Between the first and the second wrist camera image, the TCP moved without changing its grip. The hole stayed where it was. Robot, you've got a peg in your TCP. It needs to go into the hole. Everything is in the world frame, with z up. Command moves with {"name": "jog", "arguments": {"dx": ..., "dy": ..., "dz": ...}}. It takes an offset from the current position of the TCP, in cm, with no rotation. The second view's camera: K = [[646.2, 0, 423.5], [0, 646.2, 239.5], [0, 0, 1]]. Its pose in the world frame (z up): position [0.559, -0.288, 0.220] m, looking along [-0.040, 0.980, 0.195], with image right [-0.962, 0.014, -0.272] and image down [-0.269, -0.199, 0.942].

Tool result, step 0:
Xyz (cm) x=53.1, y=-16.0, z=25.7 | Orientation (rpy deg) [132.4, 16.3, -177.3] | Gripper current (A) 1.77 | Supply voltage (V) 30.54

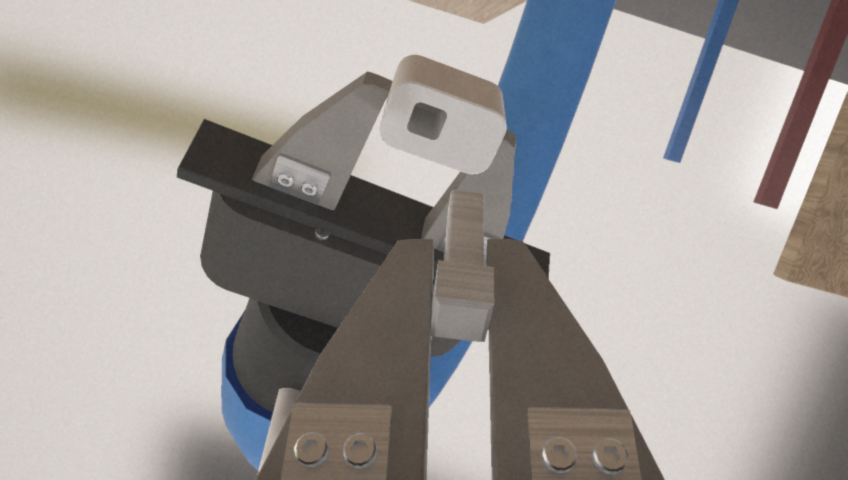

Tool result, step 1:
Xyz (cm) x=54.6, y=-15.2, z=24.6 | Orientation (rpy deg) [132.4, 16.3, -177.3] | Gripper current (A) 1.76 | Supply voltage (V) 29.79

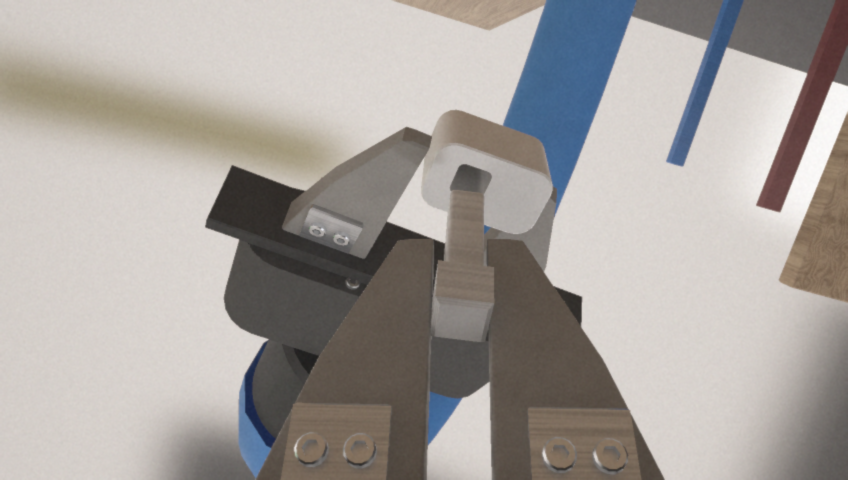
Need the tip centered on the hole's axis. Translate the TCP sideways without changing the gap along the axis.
{"name": "jog", "arguments": {"dx": -0.2, "dy": 0.1, "dz": 0.1}}
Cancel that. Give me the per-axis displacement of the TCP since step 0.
x=1.5, y=0.8, z=-1.1
